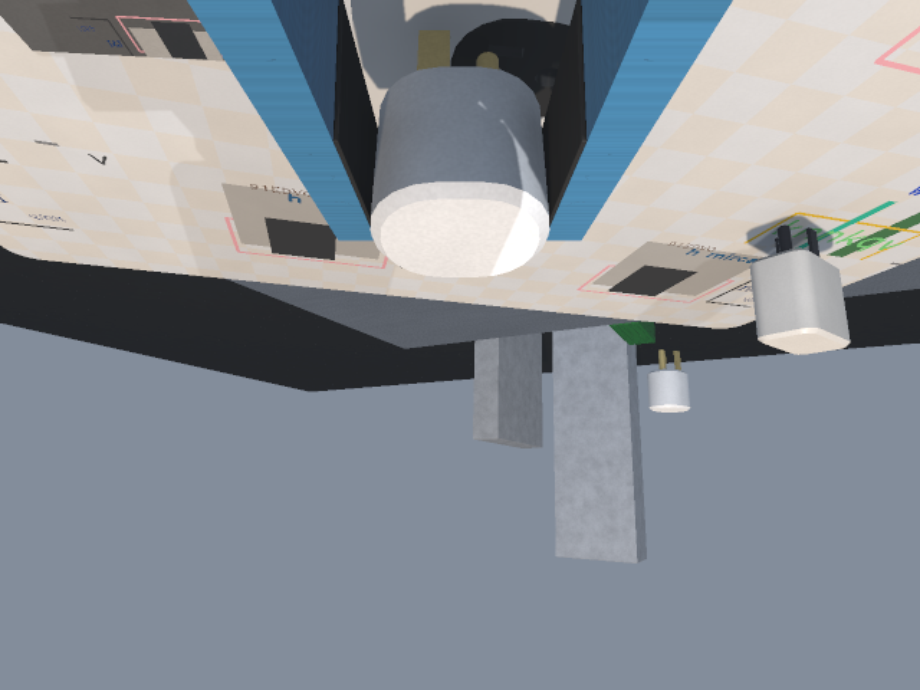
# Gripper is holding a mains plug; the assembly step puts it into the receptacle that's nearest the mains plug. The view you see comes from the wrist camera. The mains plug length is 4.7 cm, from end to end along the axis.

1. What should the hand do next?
Swing the mains plug's rear end 11° to the far side, pivoting on its leading end. Twist it 6° clockwise, as seen from its rear end. Shift the mains plug 13.8 mm right and 6.2 mm to the far side. Then guide it straight in.
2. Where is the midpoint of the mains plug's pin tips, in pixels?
[460, 60]
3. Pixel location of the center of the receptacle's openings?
[523, 75]
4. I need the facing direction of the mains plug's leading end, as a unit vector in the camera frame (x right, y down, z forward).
[0.00, -0.90, 0.43]
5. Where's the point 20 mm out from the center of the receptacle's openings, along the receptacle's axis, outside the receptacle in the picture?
[523, 154]
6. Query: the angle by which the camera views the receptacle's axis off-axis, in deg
50
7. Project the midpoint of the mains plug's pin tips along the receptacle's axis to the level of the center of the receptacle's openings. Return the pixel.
[460, 55]
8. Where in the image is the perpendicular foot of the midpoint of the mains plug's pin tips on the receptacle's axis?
[523, 80]
